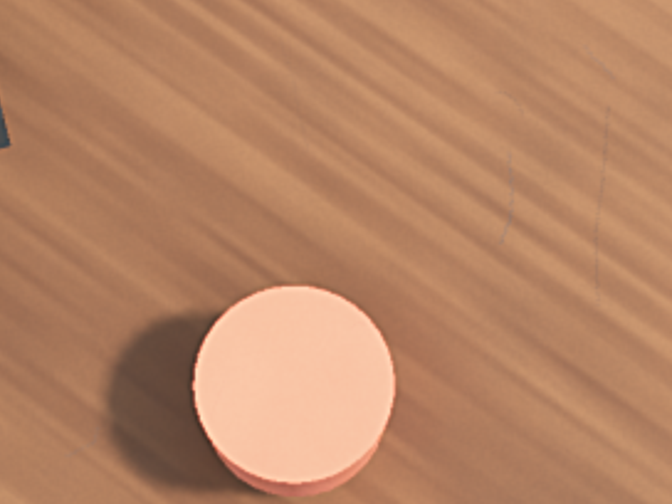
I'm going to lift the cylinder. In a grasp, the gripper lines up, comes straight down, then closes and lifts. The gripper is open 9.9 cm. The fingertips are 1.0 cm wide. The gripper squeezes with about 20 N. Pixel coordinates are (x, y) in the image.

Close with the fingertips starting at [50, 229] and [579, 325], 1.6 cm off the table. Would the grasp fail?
Yes.
